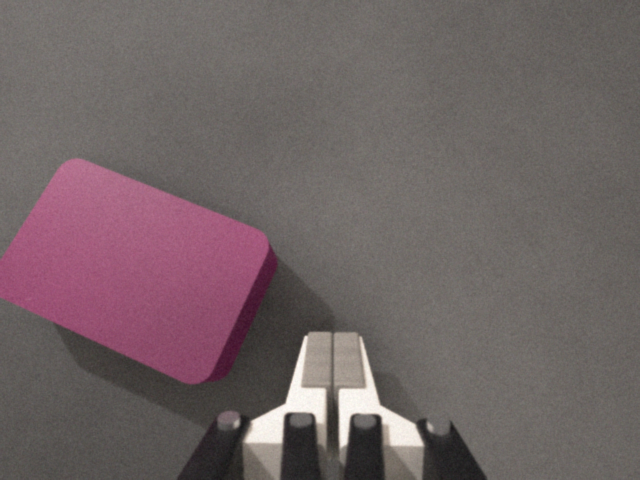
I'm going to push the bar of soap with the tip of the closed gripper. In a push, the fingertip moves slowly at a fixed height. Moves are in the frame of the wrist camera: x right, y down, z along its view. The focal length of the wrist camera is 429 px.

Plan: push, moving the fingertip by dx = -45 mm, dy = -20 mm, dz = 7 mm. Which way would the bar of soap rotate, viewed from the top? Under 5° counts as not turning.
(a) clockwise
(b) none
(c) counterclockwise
b
